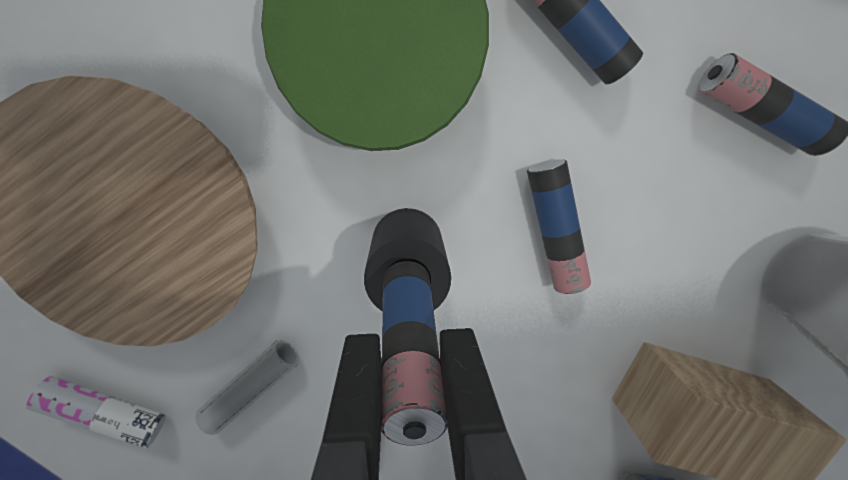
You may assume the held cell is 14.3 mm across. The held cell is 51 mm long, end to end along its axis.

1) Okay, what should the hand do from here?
Swing the held cell's rear end 15° towards the camera, pivoting on its tip. Shift the held cell 1.8 mm away from the camera. Then guide it straight in.

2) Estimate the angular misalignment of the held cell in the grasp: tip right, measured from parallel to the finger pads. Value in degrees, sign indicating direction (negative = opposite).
0

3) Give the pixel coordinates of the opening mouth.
(407, 280)

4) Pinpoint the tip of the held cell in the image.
(406, 279)

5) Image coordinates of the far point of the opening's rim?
(407, 301)

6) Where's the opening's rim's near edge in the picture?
(407, 258)

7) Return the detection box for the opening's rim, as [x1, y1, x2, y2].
[384, 258, 430, 300]

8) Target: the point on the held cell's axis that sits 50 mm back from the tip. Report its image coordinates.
(414, 427)

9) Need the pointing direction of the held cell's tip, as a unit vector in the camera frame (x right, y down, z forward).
[-0.05, -0.55, 0.83]

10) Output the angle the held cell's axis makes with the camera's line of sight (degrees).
39°

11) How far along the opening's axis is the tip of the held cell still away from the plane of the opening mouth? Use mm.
3.4 mm

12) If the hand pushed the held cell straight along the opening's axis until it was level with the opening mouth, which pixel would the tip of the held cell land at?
(406, 274)
